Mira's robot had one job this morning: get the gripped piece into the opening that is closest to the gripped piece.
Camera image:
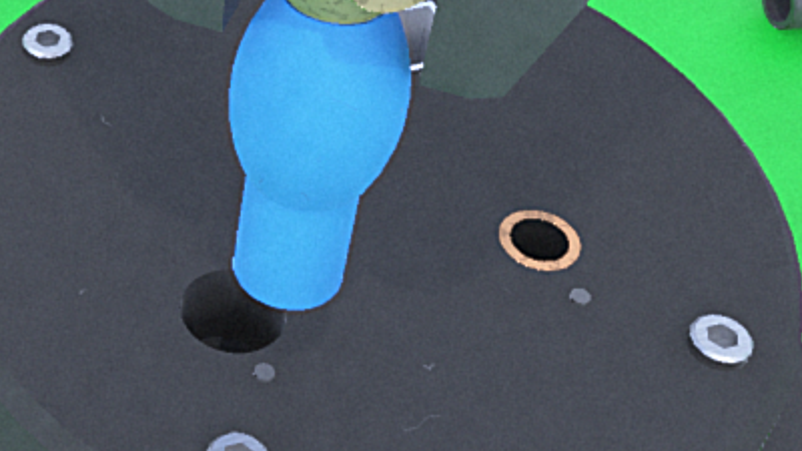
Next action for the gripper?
Tilt the gripped piece's back end 7 degrees closer to the camera, pivoting on its tip. Shift the gripped piece 4.6 mm left and 2.8 mm farther from the camera. Then guide it straight in.

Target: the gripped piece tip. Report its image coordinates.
(286, 273)

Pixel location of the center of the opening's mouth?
(233, 310)

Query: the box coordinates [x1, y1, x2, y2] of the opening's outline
[180, 270, 286, 353]

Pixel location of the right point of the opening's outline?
(286, 320)

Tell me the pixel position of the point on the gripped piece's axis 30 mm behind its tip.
(331, 18)

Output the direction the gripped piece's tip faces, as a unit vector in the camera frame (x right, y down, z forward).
[-0.02, 0.81, 0.59]

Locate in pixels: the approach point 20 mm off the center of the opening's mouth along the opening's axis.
(253, 177)

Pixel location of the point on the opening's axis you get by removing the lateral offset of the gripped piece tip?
(243, 243)

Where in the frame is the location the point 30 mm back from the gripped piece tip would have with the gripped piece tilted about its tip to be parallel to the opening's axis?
(328, 44)

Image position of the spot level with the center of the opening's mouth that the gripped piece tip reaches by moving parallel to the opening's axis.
(274, 340)
